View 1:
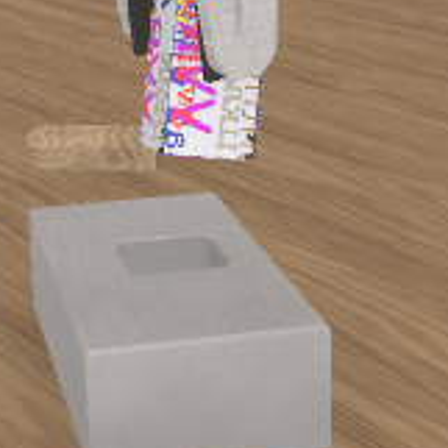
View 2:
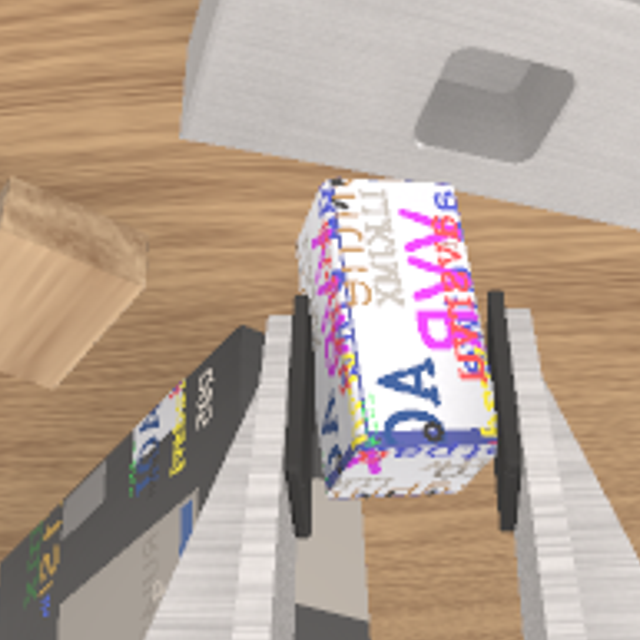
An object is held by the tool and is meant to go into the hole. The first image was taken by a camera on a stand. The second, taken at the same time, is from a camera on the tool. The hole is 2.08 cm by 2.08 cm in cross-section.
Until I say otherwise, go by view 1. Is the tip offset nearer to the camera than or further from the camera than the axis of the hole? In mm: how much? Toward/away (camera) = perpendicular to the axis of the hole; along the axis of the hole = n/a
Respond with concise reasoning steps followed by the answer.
View 1: tip at (195,152), hole at (171,253)
View 2: tip at (372,217), hole at (494,110)
Let g be the gap along the axis, d the offset away from view 1's camera, and s the offset to the right in view 1
s ≈ 5.3 mm
In view 1 it looks 18.7 mm out along the axis: 0.94 g + 0.34 d = 18.7
In view 2 it looks -18.5 mm across the axis (right is positive): 0.73 d - 0.68 s = -18.5
Solving: g = 27.3 mm, d = -20.4 mm
Answer: 20.4 mm nearer

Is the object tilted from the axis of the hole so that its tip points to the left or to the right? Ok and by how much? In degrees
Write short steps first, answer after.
Tip at (195,152)
10 mm back along its center line: (201,98)
If it were straight, that would be at (194,99)
The difference has a component of 6.8 px to the right
At about 5.41 px/mm, that's 6.8 / 5.41 = 1.3 mm
Its rear end leans asin(1.3 / 10) = 7° that way, so its tip points to the left
Answer: 7° left

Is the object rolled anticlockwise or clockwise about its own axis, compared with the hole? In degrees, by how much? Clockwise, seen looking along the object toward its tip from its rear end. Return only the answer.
4° anticlockwise

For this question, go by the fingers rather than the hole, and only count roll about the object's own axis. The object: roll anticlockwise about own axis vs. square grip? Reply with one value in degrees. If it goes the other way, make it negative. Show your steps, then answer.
Across its tip, its midline runs from (149,149) to (241,155)
Square in the fingers, that would run from (155,151) to (234,153)
So it's rolled about 18° clockwise
Answer: -18

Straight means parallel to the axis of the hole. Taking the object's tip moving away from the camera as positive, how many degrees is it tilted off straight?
-10°

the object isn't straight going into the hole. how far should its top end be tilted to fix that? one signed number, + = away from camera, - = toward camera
-10°
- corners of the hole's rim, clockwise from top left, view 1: (113,242), (208,232), (233,264), (131,275)
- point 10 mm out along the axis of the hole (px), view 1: (170,207)
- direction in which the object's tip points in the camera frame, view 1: [-0.09, 0.99, 0.12]
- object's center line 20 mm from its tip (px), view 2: (394,351)
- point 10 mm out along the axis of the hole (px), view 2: (502,155)
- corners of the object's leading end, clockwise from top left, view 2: (323,176), (457,182), (415,253), (292,250)
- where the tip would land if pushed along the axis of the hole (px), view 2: (363,85)
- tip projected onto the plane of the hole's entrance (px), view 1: (199,288)
